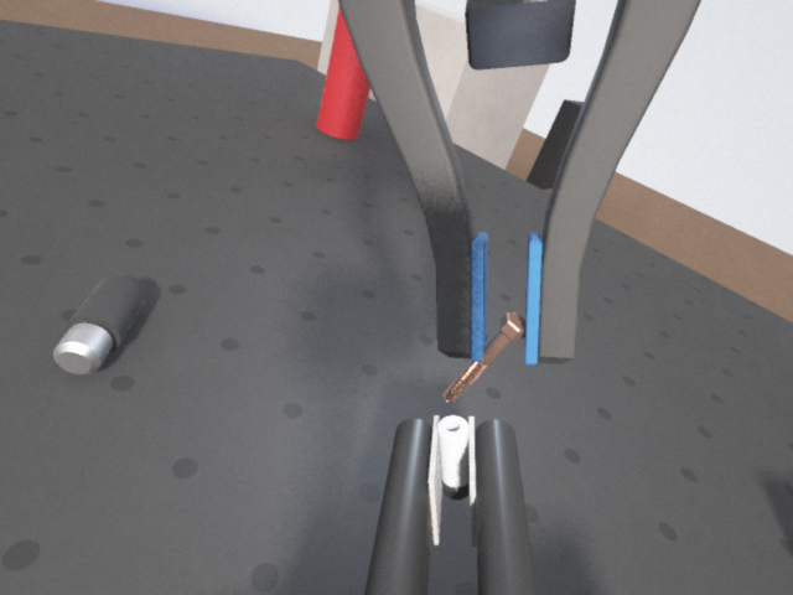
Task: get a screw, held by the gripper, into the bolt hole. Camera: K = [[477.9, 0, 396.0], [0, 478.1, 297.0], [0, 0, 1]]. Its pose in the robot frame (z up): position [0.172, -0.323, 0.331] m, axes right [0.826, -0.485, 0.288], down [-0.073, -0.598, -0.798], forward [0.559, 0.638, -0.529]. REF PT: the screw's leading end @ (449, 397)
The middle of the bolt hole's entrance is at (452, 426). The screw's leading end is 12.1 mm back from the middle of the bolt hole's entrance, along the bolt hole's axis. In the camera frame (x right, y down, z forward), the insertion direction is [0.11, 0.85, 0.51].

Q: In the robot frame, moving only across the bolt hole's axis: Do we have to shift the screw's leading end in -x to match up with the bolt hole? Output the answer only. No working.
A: no
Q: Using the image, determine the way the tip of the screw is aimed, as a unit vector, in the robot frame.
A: [-0.07, 0.19, -0.98]
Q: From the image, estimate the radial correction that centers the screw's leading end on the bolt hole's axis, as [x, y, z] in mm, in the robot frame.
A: [2.1, 2.3, 0.1]
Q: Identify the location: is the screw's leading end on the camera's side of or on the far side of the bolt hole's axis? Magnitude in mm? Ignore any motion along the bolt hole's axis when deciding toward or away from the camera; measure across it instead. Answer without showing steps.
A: camera's side, 3 mm
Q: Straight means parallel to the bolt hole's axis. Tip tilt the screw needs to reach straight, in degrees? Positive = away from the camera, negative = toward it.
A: -10°
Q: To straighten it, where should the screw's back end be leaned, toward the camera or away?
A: It should be leaned away from the camera.
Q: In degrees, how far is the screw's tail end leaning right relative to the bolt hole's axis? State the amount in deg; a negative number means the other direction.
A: 32
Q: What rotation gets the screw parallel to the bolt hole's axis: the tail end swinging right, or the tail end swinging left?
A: left
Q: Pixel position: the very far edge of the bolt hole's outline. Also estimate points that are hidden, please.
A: (452, 420)
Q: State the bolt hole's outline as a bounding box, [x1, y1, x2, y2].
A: [445, 420, 460, 432]
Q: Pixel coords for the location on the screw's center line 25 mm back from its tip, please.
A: (515, 325)
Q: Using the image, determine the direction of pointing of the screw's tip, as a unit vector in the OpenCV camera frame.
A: [-0.43, 0.67, 0.60]
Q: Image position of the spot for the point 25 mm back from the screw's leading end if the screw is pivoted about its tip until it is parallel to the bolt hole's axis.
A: (442, 301)
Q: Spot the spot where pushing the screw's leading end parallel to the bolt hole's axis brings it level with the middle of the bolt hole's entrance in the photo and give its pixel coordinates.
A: (451, 436)
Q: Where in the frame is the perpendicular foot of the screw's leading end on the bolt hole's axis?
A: (450, 388)
